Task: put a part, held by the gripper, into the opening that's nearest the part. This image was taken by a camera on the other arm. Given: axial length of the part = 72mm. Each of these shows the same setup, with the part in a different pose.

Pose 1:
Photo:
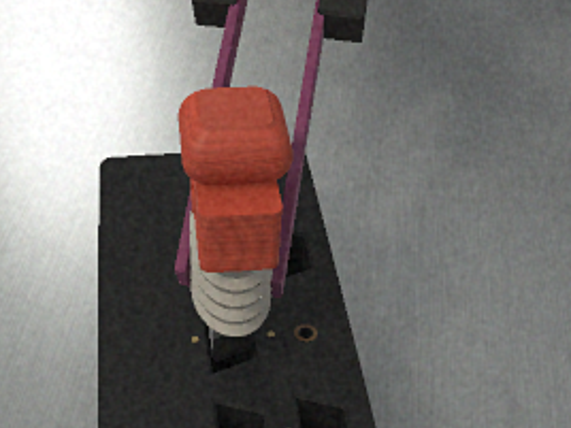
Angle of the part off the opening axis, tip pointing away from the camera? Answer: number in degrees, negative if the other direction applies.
0

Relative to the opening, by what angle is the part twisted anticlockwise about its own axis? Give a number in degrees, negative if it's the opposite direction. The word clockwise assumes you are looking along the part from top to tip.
0

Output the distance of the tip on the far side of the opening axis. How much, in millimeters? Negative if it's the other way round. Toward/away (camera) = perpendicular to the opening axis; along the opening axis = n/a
-0.1
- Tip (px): (230, 336)
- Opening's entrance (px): (229, 337)
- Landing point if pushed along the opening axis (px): (230, 337)
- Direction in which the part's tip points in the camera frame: [-0.05, 0.66, 0.75]

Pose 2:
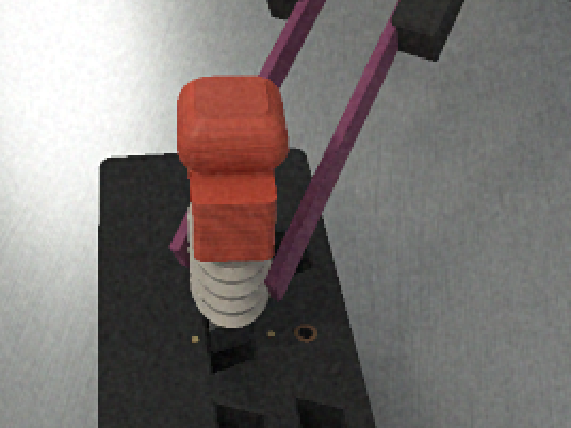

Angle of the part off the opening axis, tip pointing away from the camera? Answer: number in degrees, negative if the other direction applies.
0

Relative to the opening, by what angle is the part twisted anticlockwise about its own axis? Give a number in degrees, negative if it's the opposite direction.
-3

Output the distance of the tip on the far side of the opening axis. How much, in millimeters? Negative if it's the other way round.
0.0
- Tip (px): (230, 328)
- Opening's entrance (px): (229, 337)
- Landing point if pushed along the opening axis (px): (230, 337)
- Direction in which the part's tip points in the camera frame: [-0.04, 0.66, 0.75]

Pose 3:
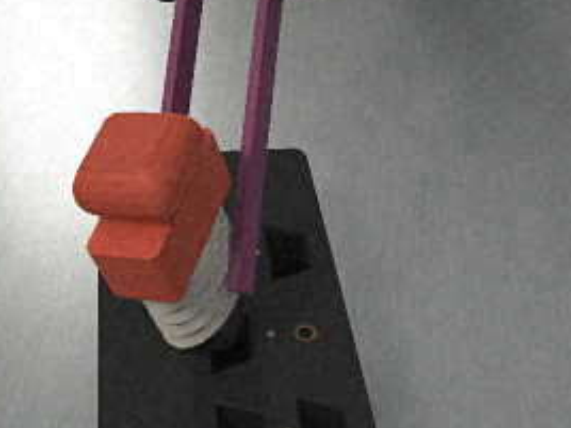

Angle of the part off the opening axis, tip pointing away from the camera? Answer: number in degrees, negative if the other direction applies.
10

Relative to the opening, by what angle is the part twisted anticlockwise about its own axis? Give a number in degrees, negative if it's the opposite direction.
-26

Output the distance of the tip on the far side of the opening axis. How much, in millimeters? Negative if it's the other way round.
-0.4
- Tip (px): (221, 329)
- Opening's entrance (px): (229, 337)
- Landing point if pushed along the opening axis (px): (221, 338)
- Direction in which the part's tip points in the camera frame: [0.23, 0.51, 0.83]

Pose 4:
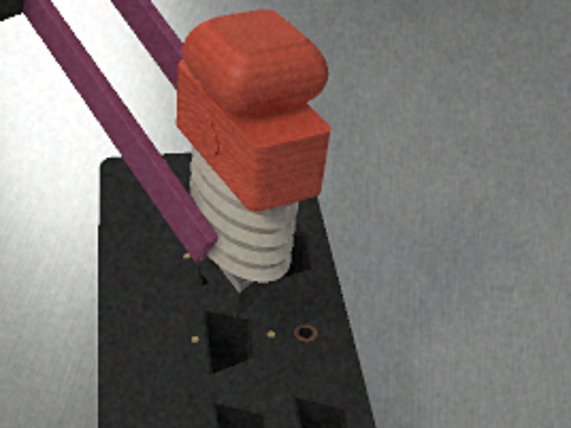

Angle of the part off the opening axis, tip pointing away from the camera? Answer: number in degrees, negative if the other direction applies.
-1

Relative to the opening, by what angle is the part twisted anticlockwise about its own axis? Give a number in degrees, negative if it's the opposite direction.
22

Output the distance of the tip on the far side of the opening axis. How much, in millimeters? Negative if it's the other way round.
-4.6
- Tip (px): (233, 291)
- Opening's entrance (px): (229, 337)
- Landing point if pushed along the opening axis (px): (232, 350)
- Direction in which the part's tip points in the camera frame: [-0.10, 0.67, 0.73]

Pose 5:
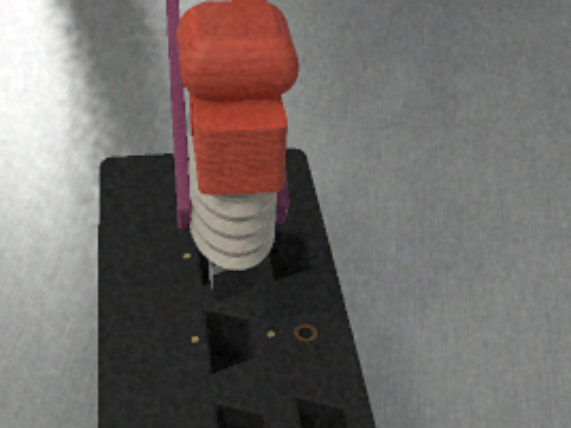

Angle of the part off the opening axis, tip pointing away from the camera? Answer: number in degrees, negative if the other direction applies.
0

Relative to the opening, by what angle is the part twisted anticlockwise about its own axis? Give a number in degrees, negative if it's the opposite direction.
0

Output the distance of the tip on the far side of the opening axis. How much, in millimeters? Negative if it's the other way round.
0.0
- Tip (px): (231, 276)
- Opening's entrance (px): (229, 337)
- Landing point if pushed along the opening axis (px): (229, 337)
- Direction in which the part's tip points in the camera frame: [-0.05, 0.66, 0.75]

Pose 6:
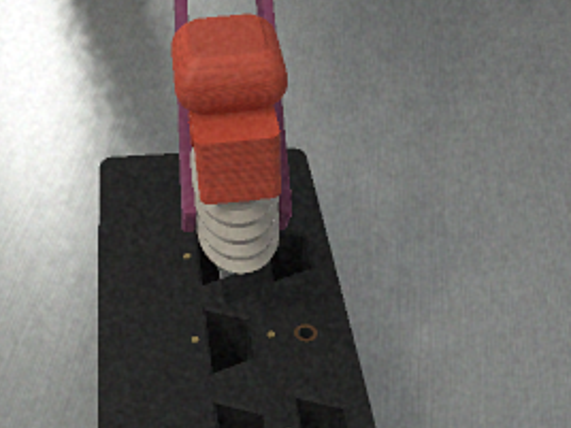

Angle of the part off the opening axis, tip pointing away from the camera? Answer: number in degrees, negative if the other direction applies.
1

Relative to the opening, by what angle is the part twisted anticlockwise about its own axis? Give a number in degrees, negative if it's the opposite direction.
0

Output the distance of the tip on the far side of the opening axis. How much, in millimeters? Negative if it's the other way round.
6.3
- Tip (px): (241, 278)
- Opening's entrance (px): (229, 337)
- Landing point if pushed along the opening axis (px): (240, 320)
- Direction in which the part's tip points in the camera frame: [0.02, 0.65, 0.76]

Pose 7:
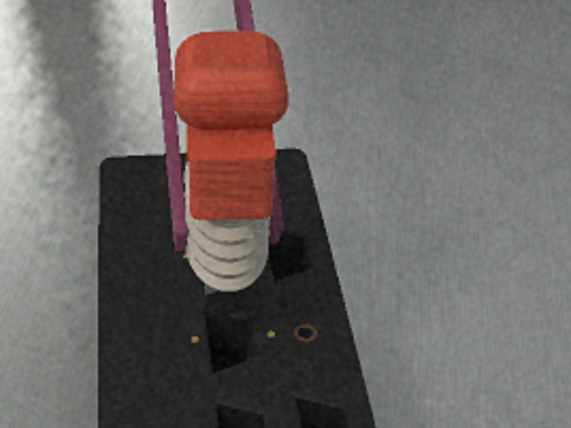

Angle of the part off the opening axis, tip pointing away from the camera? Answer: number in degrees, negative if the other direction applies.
0

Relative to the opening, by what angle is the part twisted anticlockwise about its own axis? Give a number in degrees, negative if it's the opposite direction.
-3

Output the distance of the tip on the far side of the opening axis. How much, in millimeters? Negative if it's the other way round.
2.1
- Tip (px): (226, 295)
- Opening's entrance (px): (229, 337)
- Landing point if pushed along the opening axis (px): (225, 331)
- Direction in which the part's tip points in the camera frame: [-0.05, 0.66, 0.75]

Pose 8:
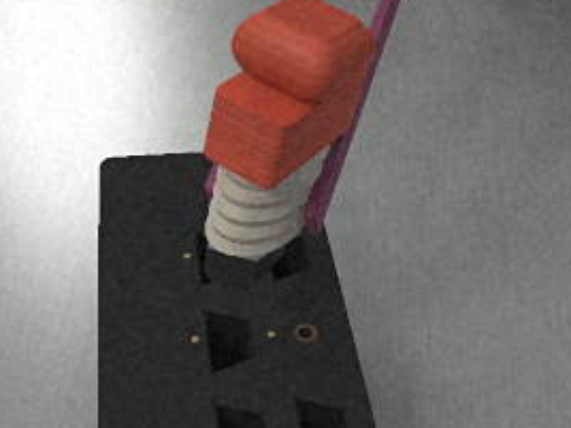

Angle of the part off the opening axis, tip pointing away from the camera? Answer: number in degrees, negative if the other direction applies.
0

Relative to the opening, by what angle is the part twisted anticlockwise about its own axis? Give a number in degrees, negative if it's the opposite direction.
-40

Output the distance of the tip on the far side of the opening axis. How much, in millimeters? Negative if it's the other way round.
-0.1
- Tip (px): (244, 271)
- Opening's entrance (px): (229, 337)
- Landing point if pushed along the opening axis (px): (242, 338)
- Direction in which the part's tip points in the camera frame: [-0.21, 0.66, 0.72]
